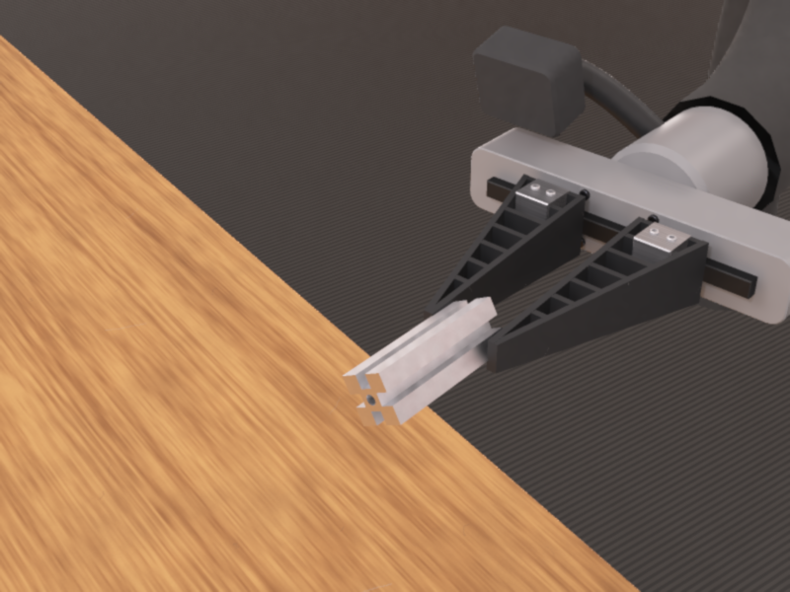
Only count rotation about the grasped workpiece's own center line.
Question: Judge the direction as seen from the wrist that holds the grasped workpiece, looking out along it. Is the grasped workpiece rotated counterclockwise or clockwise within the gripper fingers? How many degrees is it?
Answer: 30 degrees clockwise
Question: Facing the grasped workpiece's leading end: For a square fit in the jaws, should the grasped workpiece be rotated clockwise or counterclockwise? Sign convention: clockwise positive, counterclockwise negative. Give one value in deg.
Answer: 30
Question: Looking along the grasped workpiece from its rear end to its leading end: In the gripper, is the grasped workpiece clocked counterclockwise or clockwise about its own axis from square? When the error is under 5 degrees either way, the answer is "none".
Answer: Clockwise
